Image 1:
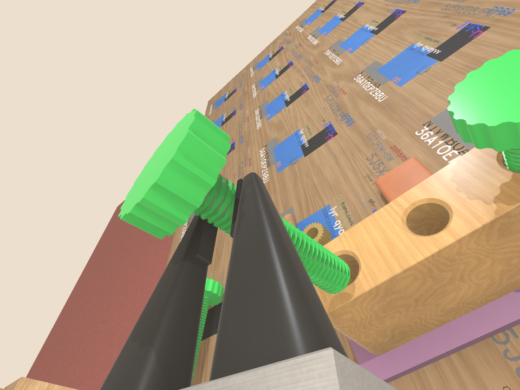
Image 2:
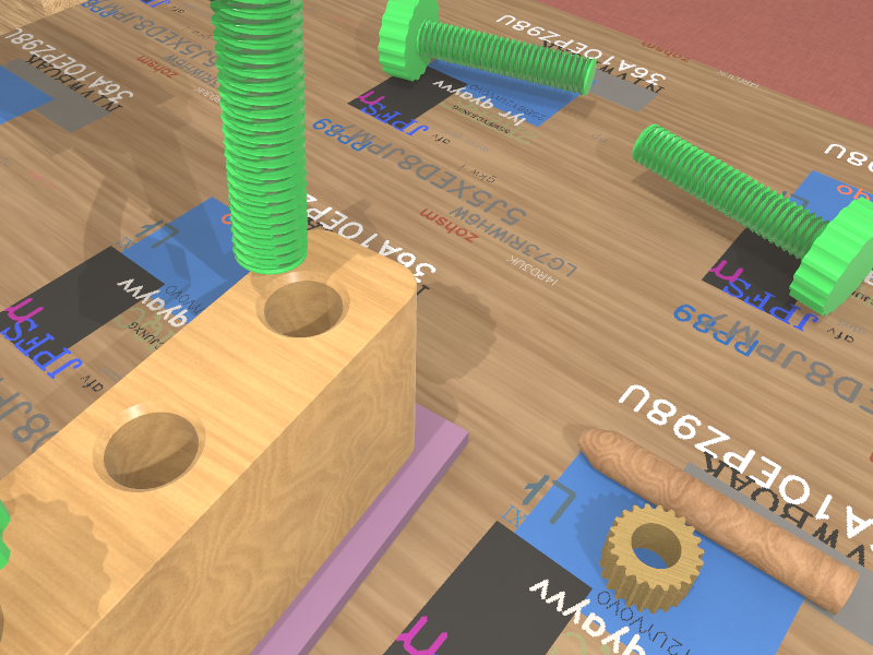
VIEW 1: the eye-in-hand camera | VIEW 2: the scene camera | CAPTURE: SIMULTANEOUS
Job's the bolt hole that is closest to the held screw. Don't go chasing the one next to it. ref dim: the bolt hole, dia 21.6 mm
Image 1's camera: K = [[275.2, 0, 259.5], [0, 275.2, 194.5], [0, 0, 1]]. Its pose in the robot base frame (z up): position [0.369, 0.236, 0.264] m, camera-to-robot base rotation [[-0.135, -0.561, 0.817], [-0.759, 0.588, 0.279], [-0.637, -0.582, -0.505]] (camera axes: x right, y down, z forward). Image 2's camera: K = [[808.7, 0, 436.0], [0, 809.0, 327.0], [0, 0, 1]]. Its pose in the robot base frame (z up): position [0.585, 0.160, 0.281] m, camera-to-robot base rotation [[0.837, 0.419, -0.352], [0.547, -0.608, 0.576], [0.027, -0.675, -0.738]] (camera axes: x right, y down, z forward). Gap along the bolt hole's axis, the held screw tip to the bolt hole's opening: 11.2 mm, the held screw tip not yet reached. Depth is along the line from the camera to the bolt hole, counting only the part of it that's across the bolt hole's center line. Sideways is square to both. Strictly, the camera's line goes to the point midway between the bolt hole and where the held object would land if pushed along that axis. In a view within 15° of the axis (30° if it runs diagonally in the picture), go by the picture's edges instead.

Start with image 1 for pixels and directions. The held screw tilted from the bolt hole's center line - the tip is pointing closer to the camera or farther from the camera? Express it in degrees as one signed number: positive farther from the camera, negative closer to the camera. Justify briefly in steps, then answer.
Tip at (335, 276)
50 mm back along its center line: (273, 236)
If it were straight, that would be at (282, 230)
The difference has a component of 3.0 px farther from the camera
At about 1.34 px/mm, that's 3.0 / 1.34 = 2.2 mm
Its rear end leans asin(2.2 / 50) = 3° that way, so its tip points closer to the camera
Answer: -3

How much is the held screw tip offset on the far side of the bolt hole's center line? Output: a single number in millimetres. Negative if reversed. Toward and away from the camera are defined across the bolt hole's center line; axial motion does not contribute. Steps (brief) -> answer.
Image 1: tip at (335, 276), bolt hole at (340, 268)
Image 2: tip at (271, 253), bolt hole at (303, 303)
Let g be the gap along the axis, d the offset away from image 1's camera, and s the offset downward in image 1
s ≈ 5.4 mm
In image 1 it looks -0.9 mm out along the axis: 0.62 g + 0.79 d - 0.02 s = -0.9
In image 2 it looks 14.3 mm out along the axis: 0.7 g - 0.3 d + 0.65 s = 14.3
Solving: g = 11.2 mm, d = -9.8 mm
Answer: -9.8

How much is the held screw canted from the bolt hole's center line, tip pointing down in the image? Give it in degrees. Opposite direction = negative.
-6
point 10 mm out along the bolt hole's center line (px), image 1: (332, 261)
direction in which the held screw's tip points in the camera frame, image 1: [0.72, 0.52, 0.47]
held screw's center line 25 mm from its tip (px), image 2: (266, 173)
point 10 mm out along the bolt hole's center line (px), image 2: (299, 276)
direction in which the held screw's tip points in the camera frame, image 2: [-0.09, 0.73, 0.67]
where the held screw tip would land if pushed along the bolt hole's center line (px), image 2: (276, 283)
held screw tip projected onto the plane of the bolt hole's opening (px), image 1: (345, 285)

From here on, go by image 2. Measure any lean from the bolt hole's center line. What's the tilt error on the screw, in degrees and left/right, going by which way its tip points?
5° left
